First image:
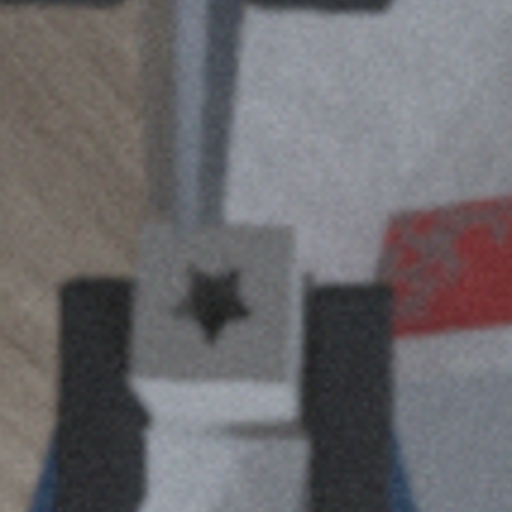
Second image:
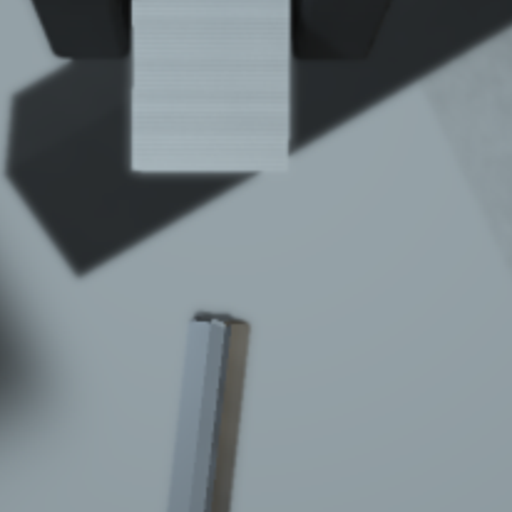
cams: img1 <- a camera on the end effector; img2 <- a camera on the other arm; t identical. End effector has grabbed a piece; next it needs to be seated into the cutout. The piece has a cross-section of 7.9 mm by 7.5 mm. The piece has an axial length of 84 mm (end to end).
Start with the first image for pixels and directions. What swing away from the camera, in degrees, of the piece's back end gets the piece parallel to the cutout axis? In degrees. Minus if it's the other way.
2
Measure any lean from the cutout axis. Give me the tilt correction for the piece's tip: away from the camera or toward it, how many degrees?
Toward the camera, 2°
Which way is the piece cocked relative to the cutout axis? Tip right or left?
Left
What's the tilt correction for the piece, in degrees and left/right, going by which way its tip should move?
6° right
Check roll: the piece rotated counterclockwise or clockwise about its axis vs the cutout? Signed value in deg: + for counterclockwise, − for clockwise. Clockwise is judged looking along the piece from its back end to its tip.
-10
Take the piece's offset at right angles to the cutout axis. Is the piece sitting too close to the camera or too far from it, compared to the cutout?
Too far
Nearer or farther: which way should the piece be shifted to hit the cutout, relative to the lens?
Nearer
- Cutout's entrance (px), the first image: (213, 301)
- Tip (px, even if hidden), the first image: (188, 207)
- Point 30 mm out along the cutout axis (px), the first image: (185, 225)
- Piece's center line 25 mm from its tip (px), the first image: (190, 126)
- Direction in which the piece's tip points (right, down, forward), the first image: [-0.03, 0.38, 0.92]
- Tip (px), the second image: (218, 316)
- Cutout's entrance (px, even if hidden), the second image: (210, 167)
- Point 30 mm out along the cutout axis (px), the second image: (208, 423)
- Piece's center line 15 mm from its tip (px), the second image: (204, 438)
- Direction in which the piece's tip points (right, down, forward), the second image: [0.11, -0.99, 0.05]
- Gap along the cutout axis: 18.6 mm
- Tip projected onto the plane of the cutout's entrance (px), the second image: (219, 165)
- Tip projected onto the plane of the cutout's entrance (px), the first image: (204, 256)
